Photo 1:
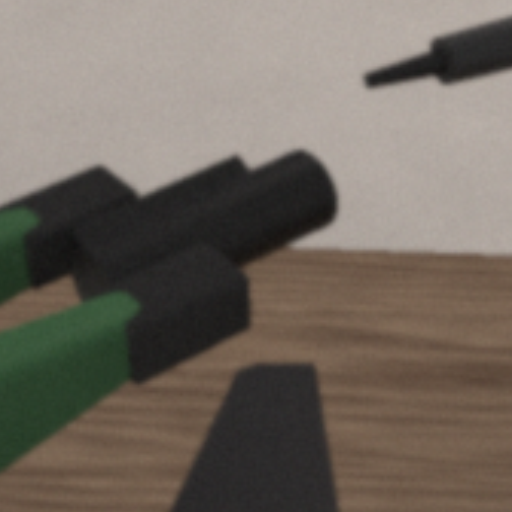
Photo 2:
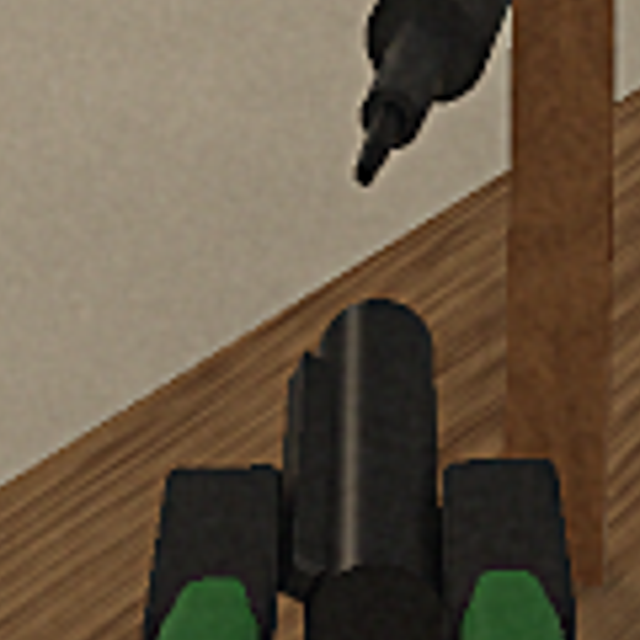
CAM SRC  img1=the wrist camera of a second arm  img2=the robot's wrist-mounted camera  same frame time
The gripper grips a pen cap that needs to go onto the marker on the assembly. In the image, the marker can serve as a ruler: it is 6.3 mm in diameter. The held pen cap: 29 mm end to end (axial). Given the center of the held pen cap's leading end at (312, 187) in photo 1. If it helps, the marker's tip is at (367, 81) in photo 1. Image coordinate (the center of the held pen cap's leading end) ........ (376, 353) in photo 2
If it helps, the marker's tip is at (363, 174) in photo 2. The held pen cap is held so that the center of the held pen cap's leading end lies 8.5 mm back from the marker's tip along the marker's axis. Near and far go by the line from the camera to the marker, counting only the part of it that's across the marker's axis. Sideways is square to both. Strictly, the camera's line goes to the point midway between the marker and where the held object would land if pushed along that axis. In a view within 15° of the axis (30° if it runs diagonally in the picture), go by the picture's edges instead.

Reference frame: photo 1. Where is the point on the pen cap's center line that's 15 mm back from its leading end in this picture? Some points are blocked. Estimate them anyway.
(206, 237)
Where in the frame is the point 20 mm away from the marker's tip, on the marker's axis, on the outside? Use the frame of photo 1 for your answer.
(202, 124)
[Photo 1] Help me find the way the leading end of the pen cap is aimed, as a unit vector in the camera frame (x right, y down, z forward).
[0.81, -0.37, 0.46]
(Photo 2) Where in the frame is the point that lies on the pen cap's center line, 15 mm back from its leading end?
(375, 481)
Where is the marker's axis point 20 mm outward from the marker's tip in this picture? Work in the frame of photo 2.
(297, 315)
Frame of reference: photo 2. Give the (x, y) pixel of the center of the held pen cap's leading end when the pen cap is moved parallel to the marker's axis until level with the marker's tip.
(400, 291)
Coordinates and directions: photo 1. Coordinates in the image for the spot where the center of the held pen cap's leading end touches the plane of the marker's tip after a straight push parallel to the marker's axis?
(380, 168)
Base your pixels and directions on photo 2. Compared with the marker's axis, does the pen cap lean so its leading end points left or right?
left
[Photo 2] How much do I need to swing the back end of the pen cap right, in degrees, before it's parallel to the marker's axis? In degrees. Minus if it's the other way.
-13
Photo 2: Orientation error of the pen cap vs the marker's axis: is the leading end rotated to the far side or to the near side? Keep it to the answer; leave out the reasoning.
far side
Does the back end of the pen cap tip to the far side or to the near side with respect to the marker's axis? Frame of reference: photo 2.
near side
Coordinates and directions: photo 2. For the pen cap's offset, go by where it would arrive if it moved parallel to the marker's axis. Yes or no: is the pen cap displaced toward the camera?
No
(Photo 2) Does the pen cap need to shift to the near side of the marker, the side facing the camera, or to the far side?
near
